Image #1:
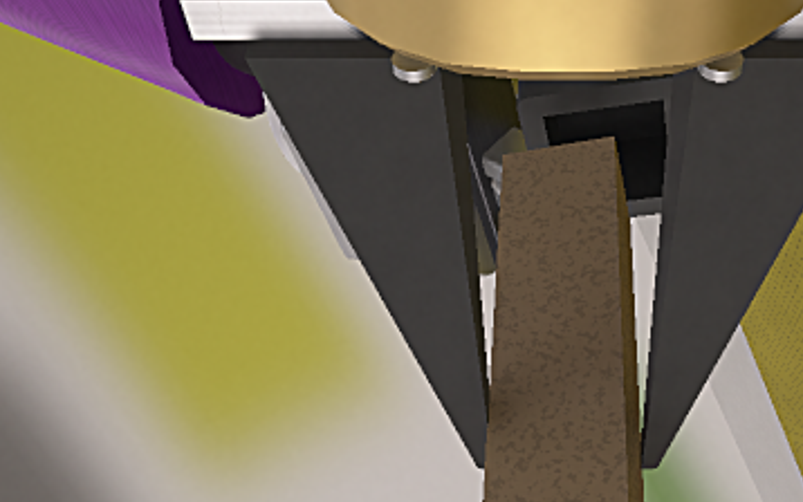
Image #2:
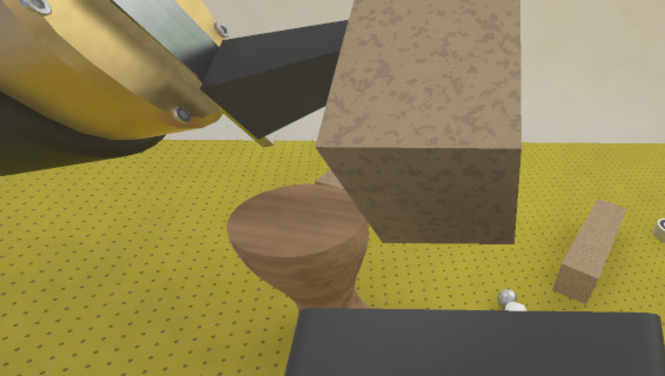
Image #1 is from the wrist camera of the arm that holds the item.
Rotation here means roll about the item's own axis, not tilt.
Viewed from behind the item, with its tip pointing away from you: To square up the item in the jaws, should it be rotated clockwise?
Yes

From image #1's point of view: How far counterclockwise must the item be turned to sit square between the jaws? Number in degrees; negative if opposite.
-11
